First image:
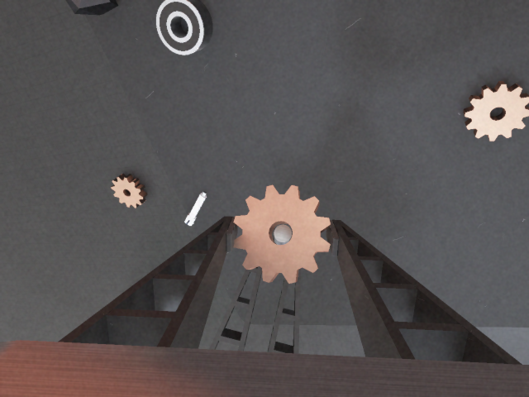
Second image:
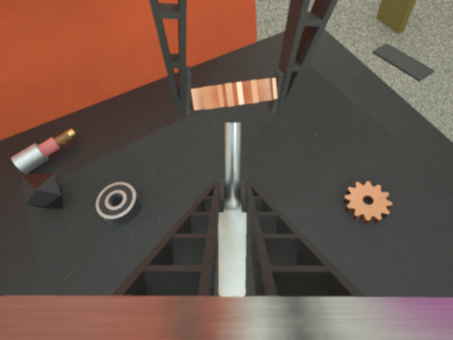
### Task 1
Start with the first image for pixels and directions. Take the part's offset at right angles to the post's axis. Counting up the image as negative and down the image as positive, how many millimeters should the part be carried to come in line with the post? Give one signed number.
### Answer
-1.4 mm

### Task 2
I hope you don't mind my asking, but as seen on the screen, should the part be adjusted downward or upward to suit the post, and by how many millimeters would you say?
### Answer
Upward, 1.4 mm

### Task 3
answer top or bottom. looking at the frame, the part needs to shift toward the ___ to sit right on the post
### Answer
top

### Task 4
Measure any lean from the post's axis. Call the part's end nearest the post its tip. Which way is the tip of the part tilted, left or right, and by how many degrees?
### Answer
Right, 8 degrees

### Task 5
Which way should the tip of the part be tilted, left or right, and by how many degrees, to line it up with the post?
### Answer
Left, 8 degrees

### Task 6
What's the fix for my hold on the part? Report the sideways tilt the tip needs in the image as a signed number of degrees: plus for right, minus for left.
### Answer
-8°
